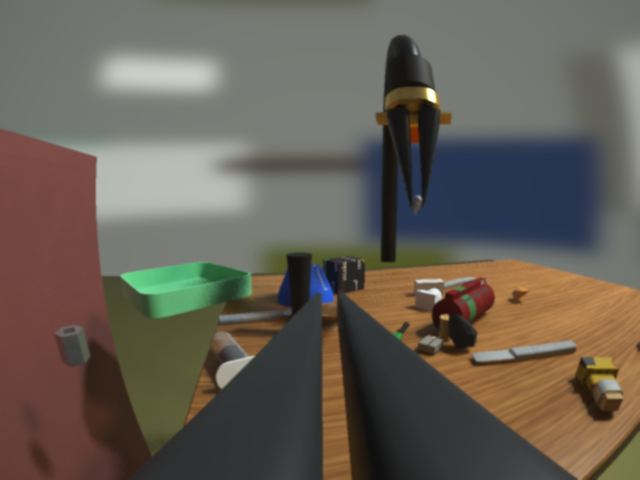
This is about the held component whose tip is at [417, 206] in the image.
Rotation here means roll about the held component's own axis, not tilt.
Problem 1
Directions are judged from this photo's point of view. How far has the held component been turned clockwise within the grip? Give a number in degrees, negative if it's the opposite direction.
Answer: 16.3
